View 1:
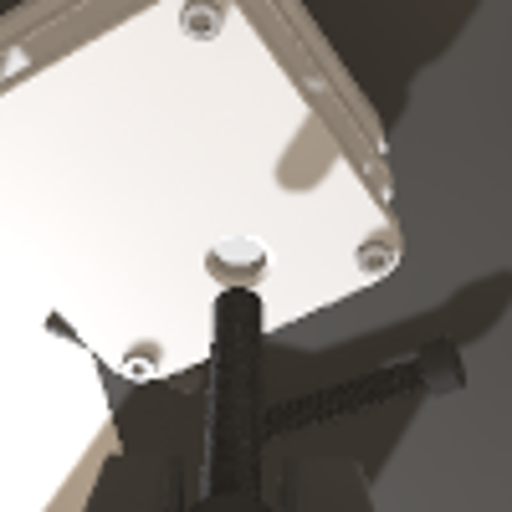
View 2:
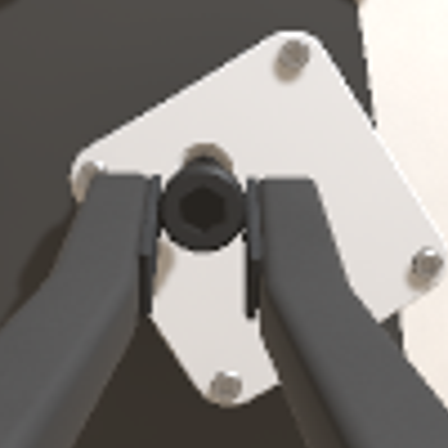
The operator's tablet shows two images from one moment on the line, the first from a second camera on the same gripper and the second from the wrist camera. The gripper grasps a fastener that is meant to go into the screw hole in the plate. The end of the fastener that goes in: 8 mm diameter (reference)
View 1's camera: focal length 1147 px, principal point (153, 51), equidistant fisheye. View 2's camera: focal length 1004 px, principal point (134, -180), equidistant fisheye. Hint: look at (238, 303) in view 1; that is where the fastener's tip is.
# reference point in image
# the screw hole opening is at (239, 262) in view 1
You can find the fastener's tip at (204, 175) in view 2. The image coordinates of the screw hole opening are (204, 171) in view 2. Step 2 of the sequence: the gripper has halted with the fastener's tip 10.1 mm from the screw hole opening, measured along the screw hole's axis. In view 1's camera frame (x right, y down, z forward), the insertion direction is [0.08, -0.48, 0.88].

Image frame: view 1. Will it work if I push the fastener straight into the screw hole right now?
Yes. It's lined up and straight, so guide it straight in.
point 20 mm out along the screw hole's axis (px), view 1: (237, 345)
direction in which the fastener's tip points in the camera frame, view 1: [0.08, -0.48, 0.87]
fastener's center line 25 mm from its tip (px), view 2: (203, 190)
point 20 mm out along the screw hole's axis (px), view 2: (203, 181)
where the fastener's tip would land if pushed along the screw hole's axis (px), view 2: (204, 170)
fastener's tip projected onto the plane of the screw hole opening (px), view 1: (239, 263)
